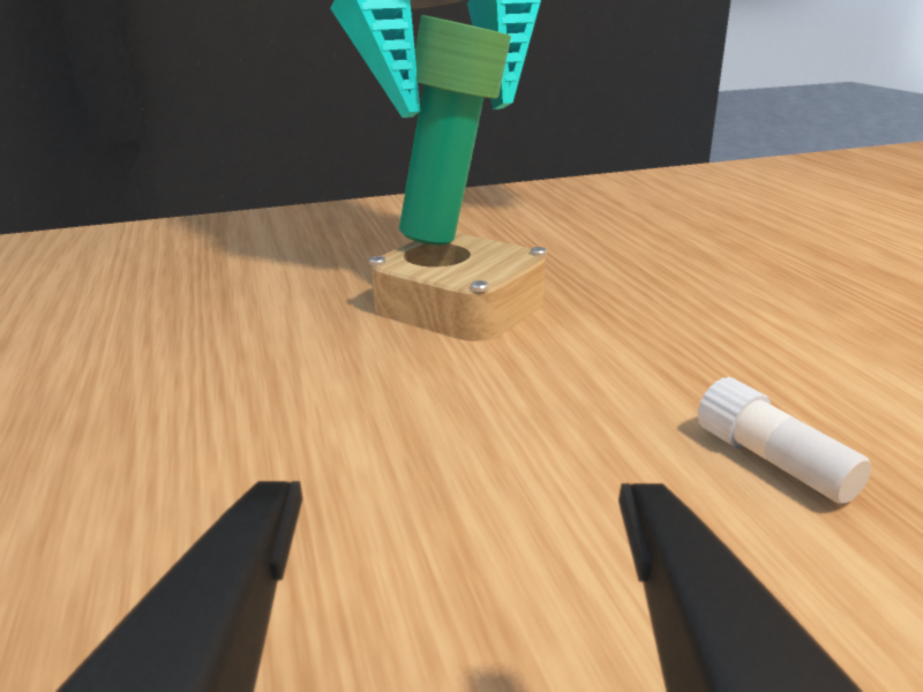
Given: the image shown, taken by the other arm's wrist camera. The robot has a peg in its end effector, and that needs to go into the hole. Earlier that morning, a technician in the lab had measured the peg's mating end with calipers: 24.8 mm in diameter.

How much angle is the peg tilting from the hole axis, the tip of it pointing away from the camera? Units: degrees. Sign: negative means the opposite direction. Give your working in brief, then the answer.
If it were straight, the peg would be seen about 71° from end-on
It's seen about 75° from end-on
Its top leans 75 - 71 = 4° further from the camera, so its tip points nearer to the camera
So: -4

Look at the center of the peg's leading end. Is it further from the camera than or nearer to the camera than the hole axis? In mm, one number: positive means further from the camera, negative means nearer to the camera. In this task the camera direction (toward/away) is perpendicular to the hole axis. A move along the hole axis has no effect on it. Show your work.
Tip at (426, 237), hole at (437, 254)
Gap along the axis ≈ 3.9 mm
Pushed straight in, it lands at (426, 246)
Its miss has a component of 9.2 px further from the camera
Scale that way ≈ 0.79 px/mm
Offset = 9.2 / 0.79 = 11.6 mm
So: +11.6

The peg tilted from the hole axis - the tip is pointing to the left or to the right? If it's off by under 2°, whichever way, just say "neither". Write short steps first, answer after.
Tip at (426, 237)
50 mm back along its center line: (448, 120)
If it were straight, that would be at (420, 119)
The difference has a component of 27.5 px to the right
At about 2.46 px/mm, that's 27.5 / 2.46 = 11.2 mm
Its top leans asin(11.2 / 50) = 13° that way, so its tip points to the left
So: left

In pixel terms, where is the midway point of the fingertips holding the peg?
(458, 110)

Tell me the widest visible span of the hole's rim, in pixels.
67 px

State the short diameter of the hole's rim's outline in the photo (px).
23 px

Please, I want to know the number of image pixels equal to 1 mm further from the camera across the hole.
0.8

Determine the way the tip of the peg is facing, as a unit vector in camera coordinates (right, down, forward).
[-0.20, 0.90, 0.39]

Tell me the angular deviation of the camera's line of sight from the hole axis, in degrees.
70°

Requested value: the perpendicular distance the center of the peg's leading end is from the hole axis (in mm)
12.4 mm
